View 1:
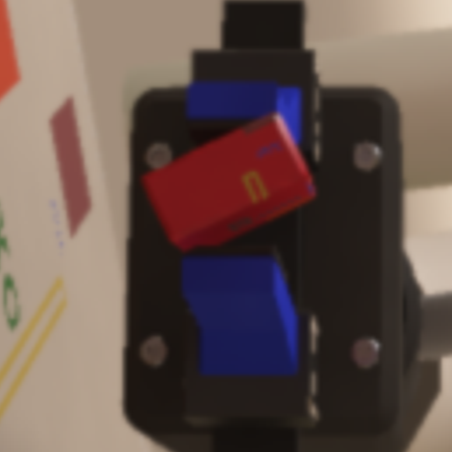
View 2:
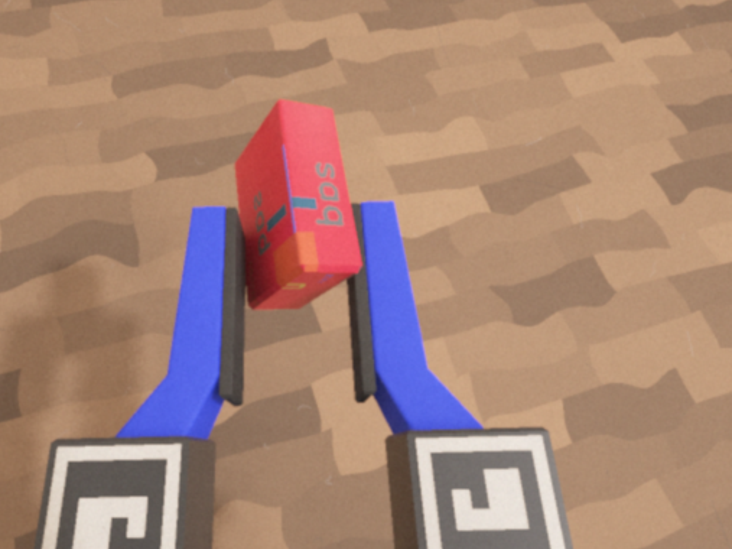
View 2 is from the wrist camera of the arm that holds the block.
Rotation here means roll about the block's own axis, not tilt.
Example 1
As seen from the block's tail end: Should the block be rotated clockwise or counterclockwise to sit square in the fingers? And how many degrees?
Counterclockwise, 27°
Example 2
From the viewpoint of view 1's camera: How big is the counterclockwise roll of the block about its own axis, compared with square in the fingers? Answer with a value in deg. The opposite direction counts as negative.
27
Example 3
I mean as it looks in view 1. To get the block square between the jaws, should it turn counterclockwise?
No
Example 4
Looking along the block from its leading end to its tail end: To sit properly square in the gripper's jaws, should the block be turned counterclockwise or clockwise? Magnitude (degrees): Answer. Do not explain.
Clockwise, 27°
